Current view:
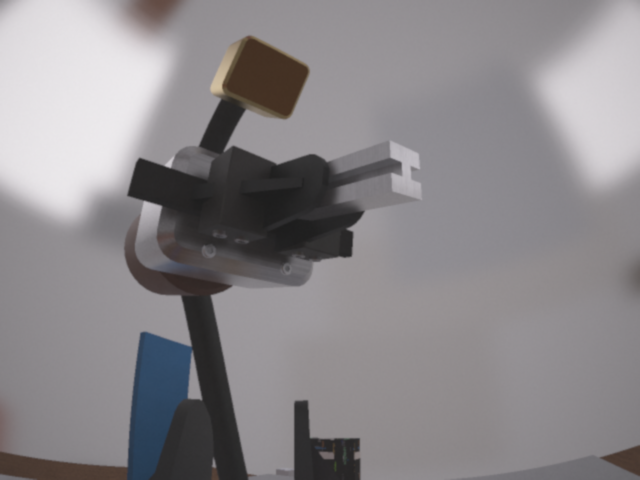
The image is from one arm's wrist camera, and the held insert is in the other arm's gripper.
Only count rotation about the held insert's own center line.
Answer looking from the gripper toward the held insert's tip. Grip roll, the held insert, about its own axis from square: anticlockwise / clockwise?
clockwise
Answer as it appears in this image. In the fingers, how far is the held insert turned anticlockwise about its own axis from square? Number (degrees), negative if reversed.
+9
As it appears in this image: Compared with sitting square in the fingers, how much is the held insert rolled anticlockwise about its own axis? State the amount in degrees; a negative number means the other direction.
+9
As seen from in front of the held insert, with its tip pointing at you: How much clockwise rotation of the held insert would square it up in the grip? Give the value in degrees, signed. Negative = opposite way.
+9
